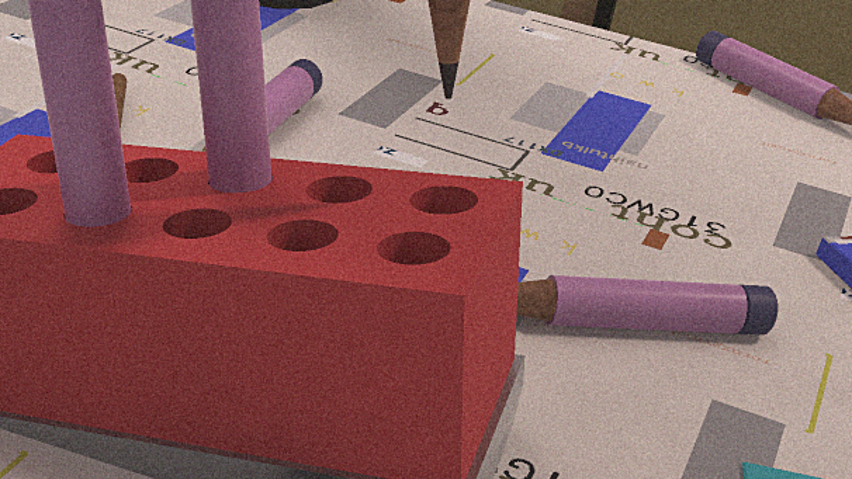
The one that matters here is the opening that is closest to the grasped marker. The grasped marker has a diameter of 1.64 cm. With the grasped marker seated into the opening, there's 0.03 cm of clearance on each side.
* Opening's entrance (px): (443, 199)
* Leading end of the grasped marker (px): (448, 97)
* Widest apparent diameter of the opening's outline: 69 px
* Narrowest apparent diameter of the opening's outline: 28 px
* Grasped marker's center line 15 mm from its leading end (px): (448, 36)
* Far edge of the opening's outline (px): (443, 185)
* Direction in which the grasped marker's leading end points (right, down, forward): [0.05, 0.81, 0.58]
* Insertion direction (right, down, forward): [0.05, 0.84, 0.54]

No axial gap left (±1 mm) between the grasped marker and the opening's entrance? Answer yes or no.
No
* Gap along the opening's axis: 24.6 mm
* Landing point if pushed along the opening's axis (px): (447, 193)
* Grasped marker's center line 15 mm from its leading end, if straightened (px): (449, 35)

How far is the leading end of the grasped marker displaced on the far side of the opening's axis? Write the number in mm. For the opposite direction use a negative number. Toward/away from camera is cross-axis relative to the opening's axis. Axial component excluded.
4.0

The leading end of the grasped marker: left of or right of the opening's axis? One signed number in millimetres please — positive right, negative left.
0.9
